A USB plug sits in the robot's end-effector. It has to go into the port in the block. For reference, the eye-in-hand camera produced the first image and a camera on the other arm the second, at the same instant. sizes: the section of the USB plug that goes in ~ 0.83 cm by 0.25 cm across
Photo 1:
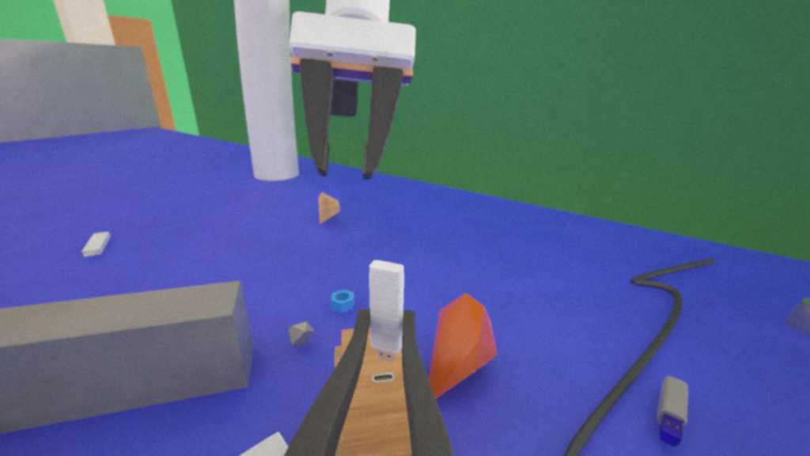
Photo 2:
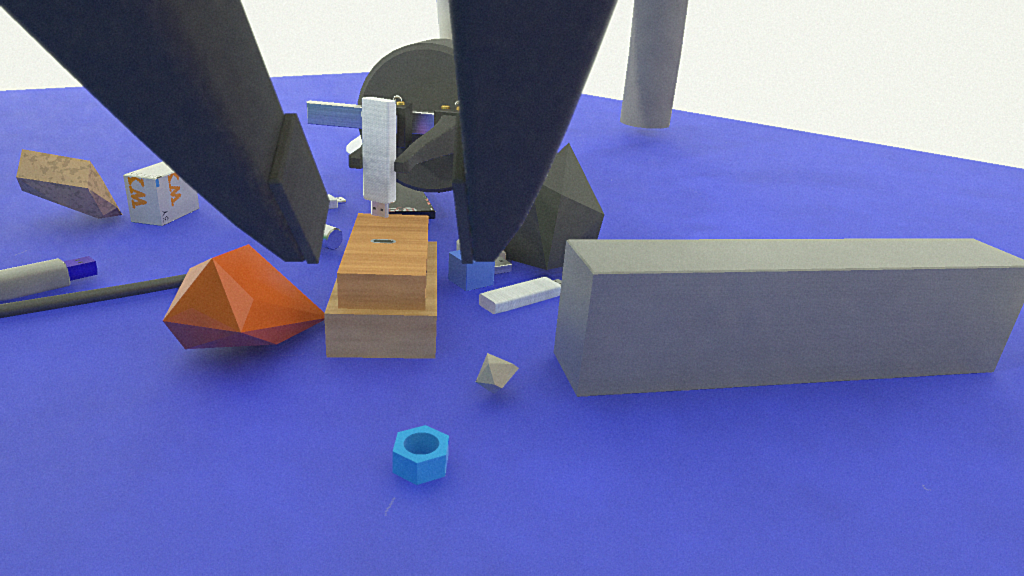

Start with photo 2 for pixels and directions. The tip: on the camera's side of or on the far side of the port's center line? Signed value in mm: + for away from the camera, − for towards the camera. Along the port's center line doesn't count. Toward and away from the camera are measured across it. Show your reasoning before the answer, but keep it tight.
Photo 2: tip at (379, 215), port at (383, 241)
Photo 1: tip at (386, 358), port at (383, 377)
Let g be the gap along the axis, d the offset away from photo 2's camera, and s the offset to the right in photo 2
s ≈ -1.4 mm
In photo 2 it looks 10.8 mm out along the axis: 0.94 g + 0.35 d = 10.8
In photo 1 it looks 7.8 mm out along the axis: 0.69 g - 0.71 d - 0.13 s = 7.8
Solving: g = 11.4 mm, d = 0.3 mm
Answer: 0.3
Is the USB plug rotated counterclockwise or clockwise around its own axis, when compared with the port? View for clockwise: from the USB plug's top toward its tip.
clockwise
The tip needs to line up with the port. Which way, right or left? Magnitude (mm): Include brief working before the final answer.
Tip at (379, 215), port at (383, 241)
Gap along the axis ≈ 11.4 mm
Pushed straight in, it lands at (380, 240)
Its miss has a component of 3.2 px left
Scale that way ≈ 2.35 px/mm
Offset = 3.2 / 2.35 = 1.4 mm
Answer: 1.4 mm right
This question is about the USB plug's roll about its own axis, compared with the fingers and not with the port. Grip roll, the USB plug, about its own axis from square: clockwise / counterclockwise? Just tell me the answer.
clockwise
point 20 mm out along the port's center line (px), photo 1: (383, 344)
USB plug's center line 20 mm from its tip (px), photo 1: (386, 323)
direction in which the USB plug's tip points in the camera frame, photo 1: [-0.02, 0.91, 0.41]
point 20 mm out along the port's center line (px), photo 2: (383, 196)
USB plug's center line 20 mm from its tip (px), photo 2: (379, 169)
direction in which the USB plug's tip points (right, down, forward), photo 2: [-0.07, 0.91, 0.41]
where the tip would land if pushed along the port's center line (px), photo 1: (386, 377)
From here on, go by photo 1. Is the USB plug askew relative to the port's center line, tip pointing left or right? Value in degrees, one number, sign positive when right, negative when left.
0
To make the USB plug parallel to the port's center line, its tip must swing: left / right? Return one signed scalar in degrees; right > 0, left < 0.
0
